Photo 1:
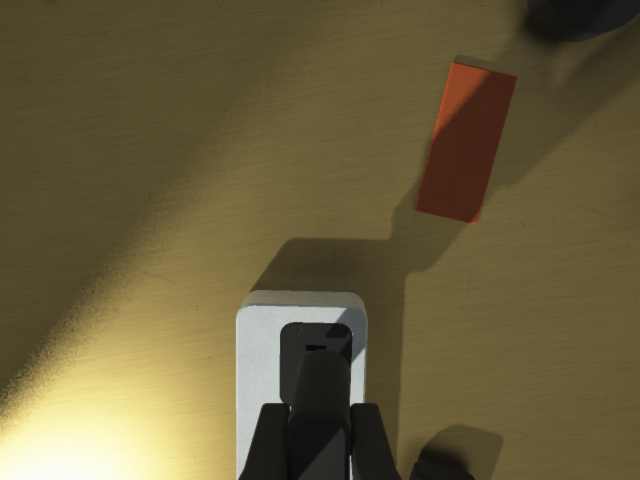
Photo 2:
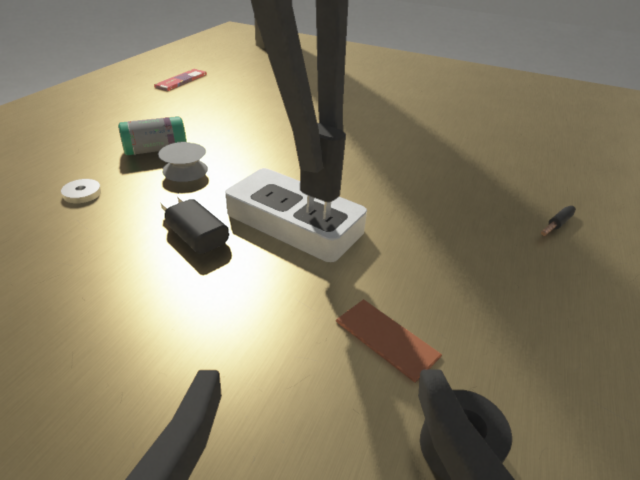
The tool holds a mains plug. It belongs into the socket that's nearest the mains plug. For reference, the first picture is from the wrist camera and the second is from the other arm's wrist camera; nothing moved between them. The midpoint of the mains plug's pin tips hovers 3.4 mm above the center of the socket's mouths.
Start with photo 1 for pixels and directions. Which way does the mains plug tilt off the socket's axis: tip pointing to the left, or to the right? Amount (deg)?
2 degrees right
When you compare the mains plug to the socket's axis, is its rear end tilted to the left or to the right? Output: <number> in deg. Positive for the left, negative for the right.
+2
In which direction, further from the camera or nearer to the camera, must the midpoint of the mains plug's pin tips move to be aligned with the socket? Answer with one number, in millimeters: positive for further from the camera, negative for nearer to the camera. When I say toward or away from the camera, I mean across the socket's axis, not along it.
0
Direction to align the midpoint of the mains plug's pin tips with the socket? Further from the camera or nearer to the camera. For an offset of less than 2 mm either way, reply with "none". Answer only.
none
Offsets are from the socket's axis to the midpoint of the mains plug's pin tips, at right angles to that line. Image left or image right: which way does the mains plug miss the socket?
Image right
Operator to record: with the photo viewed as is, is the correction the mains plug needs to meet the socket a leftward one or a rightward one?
Leftward
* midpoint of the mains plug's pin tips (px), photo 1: [325, 368]
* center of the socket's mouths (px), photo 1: [315, 365]
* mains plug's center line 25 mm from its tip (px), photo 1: [322, 402]
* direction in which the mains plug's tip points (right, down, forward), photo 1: [0.04, -0.18, 0.98]
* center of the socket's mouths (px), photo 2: [320, 215]
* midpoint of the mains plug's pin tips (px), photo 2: [318, 214]
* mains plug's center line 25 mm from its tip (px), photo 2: [320, 179]
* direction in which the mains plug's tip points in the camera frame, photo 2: [-0.06, 0.81, 0.59]
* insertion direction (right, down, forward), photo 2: [-0.05, 0.79, 0.62]
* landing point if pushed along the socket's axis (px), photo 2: [318, 218]
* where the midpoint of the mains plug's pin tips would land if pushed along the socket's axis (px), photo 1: [325, 365]
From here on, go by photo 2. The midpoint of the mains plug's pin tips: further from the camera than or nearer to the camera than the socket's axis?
nearer
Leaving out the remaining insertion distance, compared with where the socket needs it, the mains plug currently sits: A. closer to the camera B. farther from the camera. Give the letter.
A
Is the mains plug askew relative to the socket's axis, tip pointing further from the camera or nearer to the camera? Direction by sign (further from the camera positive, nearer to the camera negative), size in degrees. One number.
-2
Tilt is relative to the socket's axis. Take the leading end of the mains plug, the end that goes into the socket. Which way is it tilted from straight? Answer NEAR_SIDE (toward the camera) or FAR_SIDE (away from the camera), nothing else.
NEAR_SIDE
